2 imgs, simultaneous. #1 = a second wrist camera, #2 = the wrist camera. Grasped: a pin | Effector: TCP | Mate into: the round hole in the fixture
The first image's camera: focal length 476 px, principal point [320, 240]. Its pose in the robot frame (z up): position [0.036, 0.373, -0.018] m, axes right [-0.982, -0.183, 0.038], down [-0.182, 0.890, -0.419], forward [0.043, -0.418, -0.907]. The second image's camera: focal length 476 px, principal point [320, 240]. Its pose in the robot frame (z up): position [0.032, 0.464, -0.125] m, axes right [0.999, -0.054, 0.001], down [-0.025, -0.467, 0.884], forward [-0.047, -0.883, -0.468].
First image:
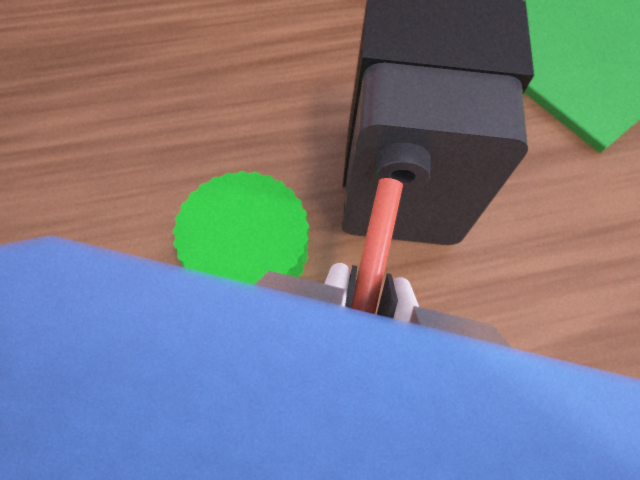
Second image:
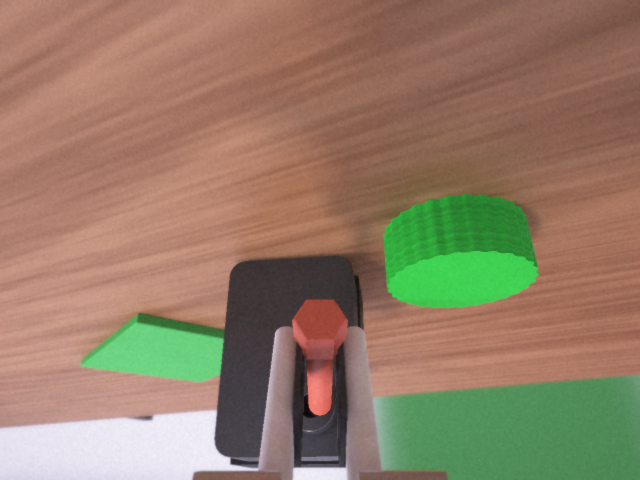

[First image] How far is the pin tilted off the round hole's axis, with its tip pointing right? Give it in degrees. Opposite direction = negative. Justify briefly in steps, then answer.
Tip at [390, 183]
30 mm back along its center line: [371, 269]
If it were straight, that would be at [386, 267]
The difference has a component of 15.6 px left
At about 3.24 px/mm, that's 15.6 / 3.24 = 4.8 mm
Its back end leans asin(4.8 / 30) = 9° that way, so its tip points right
Answer: 9
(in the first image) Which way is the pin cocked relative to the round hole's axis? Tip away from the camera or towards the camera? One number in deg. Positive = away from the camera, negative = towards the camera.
-9
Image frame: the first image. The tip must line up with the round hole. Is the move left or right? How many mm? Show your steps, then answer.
Tip at [390, 183], round hole at [402, 177]
Gap along the axis ≈ 2.9 mm
Pushed straight in, it lands at [391, 175]
Its miss has a component of 11.4 px left
Scale that way ≈ 3.03 px/mm
Offset = 11.4 / 3.03 = 3.8 mm
Answer: Right, 3.8 mm
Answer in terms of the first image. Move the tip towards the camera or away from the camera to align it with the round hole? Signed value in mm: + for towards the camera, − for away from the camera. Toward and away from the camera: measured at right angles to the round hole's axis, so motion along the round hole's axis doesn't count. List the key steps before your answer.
The first image: tip at [390, 183], round hole at [402, 177]
The second image: tip at [319, 403], round hole at [310, 405]
Let g be the gap along the axis, d the offset away from the first image's camera, and s the offset to the right in the first image
s ≈ -3.8 mm
In the first image it looks 2.0 mm out along the axis: 0.84 g + 0.54 d + 0.01 s = 2.0
In the second image it looks -2.1 mm out along the axis: 0.21 g + 0.79 d + 0.57 s = -2.1
Solving: g = 2.9 mm, d = -0.7 mm
Answer: -0.7
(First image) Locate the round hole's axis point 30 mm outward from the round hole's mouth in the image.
[399, 259]
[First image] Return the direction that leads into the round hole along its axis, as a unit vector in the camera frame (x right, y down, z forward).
[0.10, -0.90, 0.42]
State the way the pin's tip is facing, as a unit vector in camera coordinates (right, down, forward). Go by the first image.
[0.24, -0.94, 0.24]
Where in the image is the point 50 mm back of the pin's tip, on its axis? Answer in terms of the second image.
[319, 339]
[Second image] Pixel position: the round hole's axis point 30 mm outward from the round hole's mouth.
[295, 389]
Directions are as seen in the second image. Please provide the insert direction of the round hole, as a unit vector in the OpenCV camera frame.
[0.13, 0.46, 0.88]
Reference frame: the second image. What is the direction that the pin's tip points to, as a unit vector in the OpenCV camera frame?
[0.00, 0.62, 0.78]
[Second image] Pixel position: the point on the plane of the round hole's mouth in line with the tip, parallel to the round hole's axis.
[321, 405]
